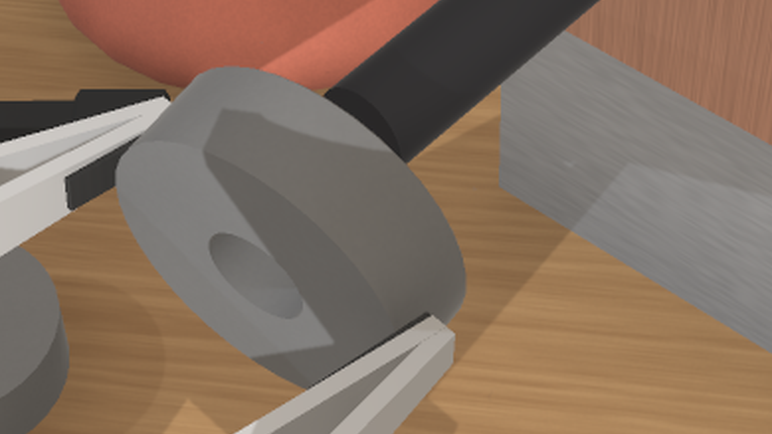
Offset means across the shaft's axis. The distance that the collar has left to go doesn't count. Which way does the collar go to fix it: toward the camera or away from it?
Away from the camera, 1 mm.

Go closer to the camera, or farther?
Farther.

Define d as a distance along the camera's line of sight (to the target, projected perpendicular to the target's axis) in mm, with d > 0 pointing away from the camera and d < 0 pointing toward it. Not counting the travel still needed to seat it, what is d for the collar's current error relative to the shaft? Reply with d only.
-1

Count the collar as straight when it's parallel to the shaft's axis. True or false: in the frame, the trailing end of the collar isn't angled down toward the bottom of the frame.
False

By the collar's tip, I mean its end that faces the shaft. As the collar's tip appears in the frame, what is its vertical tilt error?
Tip tilted up

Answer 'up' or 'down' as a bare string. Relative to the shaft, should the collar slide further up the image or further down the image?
up

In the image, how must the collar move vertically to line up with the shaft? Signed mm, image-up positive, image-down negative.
+3 mm

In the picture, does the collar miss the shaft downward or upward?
It misses downward in the picture.
